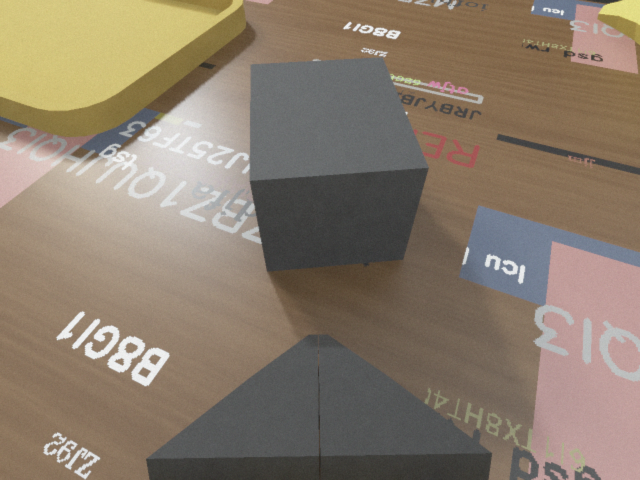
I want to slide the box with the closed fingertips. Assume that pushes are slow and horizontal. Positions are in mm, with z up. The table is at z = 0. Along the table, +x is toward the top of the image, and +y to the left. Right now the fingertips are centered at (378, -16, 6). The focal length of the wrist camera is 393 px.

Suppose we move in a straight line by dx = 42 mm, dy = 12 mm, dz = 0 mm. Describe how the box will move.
It slides, and turns clockwise by about 10° (seen from above).
